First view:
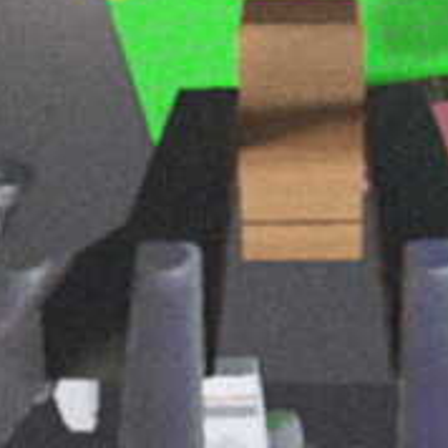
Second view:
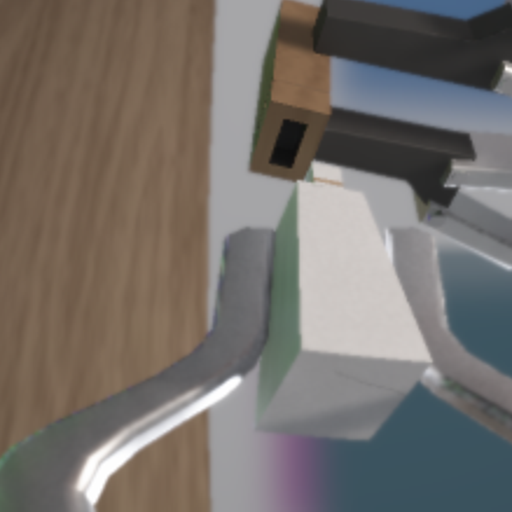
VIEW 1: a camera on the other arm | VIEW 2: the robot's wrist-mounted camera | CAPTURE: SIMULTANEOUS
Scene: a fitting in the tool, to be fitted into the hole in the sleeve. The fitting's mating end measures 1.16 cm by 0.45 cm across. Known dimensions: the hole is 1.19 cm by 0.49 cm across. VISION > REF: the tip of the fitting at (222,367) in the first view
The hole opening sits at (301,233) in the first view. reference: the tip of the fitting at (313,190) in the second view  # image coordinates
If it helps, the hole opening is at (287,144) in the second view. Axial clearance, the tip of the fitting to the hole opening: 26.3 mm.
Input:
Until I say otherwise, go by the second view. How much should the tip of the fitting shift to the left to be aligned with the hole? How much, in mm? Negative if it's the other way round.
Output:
4.8
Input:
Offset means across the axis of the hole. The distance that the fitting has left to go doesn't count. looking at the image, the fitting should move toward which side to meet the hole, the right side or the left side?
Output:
the left side
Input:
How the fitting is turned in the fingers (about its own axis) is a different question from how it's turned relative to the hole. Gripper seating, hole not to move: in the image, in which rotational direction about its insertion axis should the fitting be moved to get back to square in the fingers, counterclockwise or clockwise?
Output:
Counterclockwise
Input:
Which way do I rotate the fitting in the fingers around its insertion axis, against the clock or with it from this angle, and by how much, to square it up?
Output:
Against the clock, 20°
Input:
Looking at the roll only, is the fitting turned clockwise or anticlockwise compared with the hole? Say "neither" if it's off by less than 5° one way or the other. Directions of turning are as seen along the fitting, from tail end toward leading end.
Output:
neither
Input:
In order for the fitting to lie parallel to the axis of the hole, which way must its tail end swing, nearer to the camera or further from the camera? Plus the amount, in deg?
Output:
0°
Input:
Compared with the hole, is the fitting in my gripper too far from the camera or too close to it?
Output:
It's too close to the camera.
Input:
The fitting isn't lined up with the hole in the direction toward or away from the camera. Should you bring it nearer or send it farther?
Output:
Farther
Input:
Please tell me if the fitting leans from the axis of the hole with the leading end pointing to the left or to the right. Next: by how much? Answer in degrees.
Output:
5° left
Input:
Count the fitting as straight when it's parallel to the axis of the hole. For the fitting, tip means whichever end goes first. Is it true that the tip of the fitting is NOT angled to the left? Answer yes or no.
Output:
no
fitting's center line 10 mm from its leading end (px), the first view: (221,416)
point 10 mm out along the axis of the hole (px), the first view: (301,282)
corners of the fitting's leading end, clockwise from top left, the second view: (311,162), (338,167), (315,217), (289,212)
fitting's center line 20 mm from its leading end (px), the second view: (325,291)
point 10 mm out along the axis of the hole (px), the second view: (285,179)
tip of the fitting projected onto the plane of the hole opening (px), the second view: (315,91)
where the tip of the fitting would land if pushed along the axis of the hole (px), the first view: (217,241)
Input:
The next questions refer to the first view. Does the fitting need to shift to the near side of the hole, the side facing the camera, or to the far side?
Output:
far
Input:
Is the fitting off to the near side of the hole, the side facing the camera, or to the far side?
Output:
near
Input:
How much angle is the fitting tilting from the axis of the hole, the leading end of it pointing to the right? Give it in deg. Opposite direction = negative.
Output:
2
